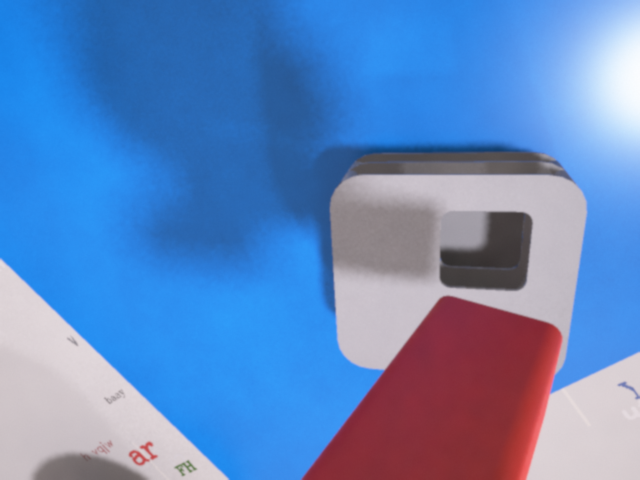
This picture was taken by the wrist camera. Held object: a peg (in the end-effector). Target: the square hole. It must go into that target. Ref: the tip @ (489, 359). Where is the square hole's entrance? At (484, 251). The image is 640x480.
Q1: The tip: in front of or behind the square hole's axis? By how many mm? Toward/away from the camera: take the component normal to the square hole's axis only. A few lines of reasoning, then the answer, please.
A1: Tip at (489, 359), square hole at (484, 251)
Gap along the axis ≈ 62.2 mm
Pushed straight in, it lands at (476, 256)
Its miss has a component of 3.8 px away from the viewer
Scale that way ≈ 2.54 px/mm
Offset = 3.8 / 2.54 = 1.5 mm
So: Behind, 1.5 mm
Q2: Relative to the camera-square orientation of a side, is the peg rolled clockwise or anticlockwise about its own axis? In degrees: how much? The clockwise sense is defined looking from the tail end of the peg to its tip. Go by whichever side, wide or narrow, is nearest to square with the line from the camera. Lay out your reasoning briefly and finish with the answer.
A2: Across its tip, its midline runs from (432, 340) to (553, 379)
Square to the camera, that would run from (434, 330) to (549, 390)
So it's rolled about 13° anticlockwise
So: Anticlockwise, 13°
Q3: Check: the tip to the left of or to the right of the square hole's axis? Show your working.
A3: Tip at (489, 359), square hole at (484, 251)
Gap along the axis ≈ 62.2 mm
Pushed straight in, it lands at (476, 256)
Its miss has a component of 7.9 px to the left
Scale that way ≈ 2.92 px/mm
Offset = 7.9 / 2.92 = 2.7 mm
So: Left
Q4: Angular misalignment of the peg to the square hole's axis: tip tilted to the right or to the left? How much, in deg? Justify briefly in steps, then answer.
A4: Tip at (489, 359)
30 mm back along its center line: (450, 438)
If it were straight, that would be at (500, 449)
The difference has a component of 48.9 px to the left
At about 5.16 px/mm, that's 48.9 / 5.16 = 9.5 mm
Its tail end leans asin(9.5 / 30) = 18° that way, so its tip points to the right
So: Right, 18°
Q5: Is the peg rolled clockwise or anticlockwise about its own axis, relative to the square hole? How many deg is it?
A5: Clockwise, 4°
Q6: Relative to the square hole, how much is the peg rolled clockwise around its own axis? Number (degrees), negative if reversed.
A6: 4
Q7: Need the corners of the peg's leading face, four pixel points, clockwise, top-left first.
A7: (437, 291), (565, 327), (542, 427), (427, 385)
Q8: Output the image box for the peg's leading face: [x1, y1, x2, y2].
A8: [427, 291, 565, 427]
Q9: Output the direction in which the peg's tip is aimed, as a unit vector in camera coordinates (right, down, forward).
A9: [0.53, -0.36, 0.77]
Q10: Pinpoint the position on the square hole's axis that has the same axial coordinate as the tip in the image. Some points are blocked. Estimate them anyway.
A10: (500, 353)
